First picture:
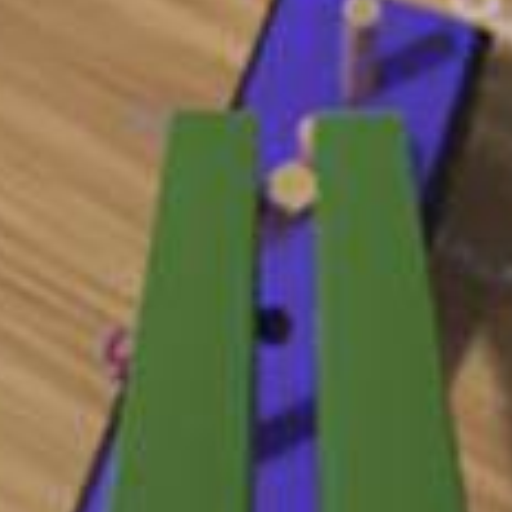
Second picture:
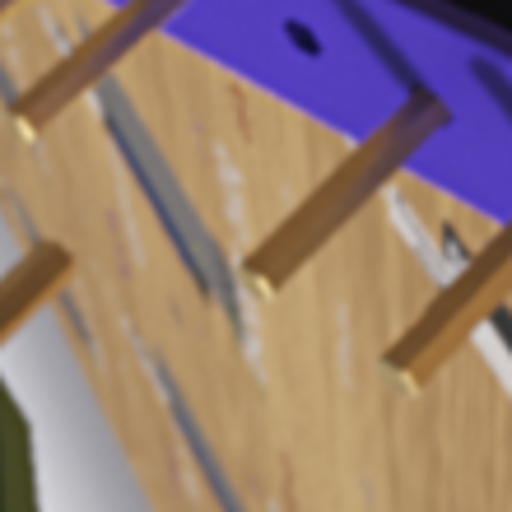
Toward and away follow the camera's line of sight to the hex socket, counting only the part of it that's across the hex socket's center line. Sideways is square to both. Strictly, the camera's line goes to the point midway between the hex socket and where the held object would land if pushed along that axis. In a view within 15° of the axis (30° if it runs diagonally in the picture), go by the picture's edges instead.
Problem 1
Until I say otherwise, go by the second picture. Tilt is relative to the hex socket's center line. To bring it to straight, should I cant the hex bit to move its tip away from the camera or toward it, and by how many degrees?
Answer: Tip toward the camera, 10°
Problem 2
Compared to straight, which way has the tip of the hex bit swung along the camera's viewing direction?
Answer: Away from the camera
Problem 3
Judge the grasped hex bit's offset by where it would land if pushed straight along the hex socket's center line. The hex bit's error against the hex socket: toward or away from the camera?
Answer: Away
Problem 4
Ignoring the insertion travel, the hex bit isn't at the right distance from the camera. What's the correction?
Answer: Bring it closer to the camera.
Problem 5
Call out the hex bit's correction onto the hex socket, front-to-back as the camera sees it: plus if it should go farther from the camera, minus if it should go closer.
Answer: -1 mm
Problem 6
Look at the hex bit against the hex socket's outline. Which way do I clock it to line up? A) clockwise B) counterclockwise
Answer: A
